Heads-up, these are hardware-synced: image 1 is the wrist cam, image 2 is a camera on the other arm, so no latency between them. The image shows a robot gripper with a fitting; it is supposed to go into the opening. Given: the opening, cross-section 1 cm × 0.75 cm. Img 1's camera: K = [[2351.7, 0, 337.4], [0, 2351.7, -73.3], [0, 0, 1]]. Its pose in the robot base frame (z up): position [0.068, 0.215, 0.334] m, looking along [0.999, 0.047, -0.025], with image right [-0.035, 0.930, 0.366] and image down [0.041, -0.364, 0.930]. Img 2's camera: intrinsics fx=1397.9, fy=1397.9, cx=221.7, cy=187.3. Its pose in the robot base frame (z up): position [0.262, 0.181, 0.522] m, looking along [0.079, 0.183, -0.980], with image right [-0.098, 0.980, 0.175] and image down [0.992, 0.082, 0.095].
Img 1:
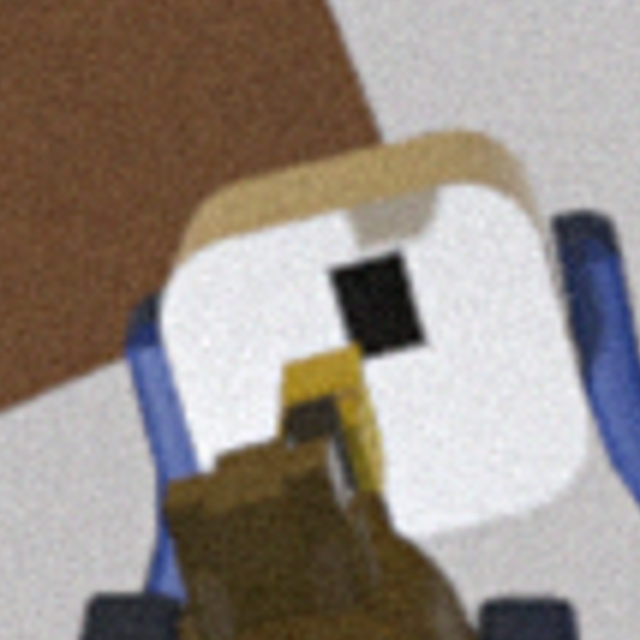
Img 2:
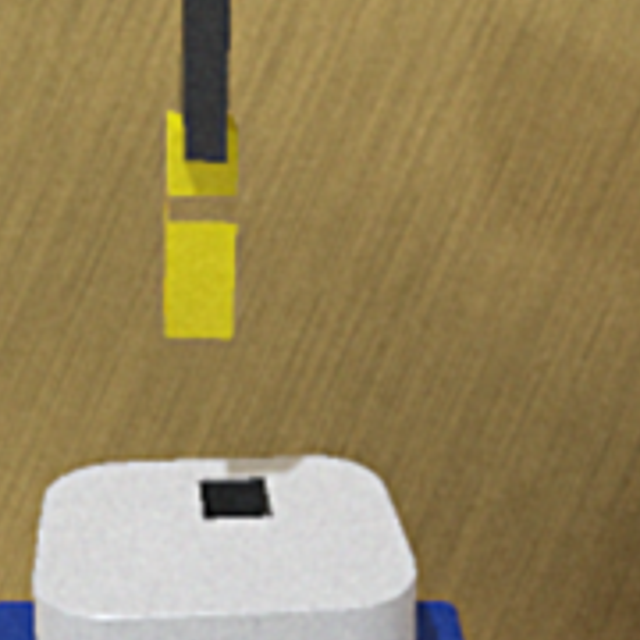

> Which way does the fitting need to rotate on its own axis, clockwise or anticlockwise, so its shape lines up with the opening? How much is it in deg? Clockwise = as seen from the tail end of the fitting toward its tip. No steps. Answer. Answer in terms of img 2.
0 degrees

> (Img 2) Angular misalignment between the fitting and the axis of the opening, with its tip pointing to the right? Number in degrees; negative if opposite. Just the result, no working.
-2

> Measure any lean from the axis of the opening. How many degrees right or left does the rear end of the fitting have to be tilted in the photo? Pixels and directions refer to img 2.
2° left.

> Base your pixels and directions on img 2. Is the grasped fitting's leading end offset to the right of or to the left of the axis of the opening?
Left

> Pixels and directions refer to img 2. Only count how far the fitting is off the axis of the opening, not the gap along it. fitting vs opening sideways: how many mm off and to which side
4.1 mm, left
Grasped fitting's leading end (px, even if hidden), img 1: (332, 399)
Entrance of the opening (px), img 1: (377, 306)
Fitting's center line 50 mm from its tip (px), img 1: (330, 623)
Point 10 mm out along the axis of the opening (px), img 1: (375, 337)
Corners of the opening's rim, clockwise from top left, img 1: (329, 270), (400, 251), (425, 343), (354, 361)
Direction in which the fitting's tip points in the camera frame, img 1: [0.00, -0.12, 0.99]
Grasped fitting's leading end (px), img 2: (196, 324)
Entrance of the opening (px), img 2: (234, 497)
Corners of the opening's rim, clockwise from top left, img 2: (200, 480), (262, 478), (271, 516), (204, 519)
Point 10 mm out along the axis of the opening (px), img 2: (234, 418)
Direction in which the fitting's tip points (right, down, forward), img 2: [-0.03, 0.97, 0.23]
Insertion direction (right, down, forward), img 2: [0.01, 0.97, 0.24]
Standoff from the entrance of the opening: 2.19 cm
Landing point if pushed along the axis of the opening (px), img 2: (199, 503)
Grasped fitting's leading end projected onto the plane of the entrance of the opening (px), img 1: (341, 327)

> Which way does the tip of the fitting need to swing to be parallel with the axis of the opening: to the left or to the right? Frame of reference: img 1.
Right
